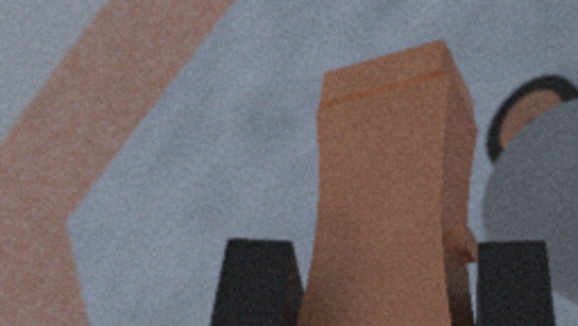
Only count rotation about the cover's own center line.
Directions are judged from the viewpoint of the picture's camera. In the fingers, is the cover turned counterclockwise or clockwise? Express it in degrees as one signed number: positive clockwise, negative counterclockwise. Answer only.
-20

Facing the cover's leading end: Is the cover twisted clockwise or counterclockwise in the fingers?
clockwise

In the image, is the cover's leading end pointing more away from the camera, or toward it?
away
